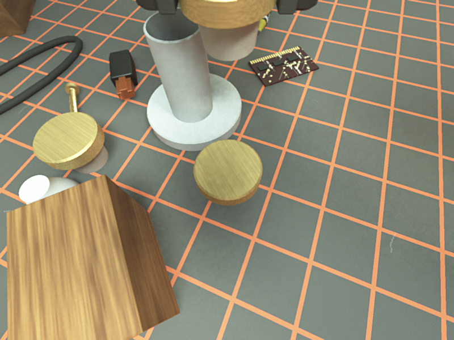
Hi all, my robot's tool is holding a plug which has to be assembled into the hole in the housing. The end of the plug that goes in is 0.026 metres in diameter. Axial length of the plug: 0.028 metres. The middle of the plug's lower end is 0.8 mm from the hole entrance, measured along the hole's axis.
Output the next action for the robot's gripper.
Swing the plug's top 2° away from the camera, pivoting on its lower end. Move the plug 25.0 mm left and 20.7 mm away from the camera. Then guide it straight in.

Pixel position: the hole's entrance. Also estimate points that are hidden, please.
(173, 23)

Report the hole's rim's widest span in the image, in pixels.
55 px

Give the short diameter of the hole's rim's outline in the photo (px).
32 px

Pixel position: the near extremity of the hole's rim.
(173, 40)

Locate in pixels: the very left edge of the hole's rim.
(145, 26)

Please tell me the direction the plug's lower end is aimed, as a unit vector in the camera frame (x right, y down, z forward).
[0.05, 0.42, 0.91]

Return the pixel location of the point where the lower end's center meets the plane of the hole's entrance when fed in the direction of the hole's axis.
(229, 44)

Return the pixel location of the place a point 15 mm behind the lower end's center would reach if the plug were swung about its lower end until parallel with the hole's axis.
(229, 5)

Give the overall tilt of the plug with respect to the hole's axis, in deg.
3°
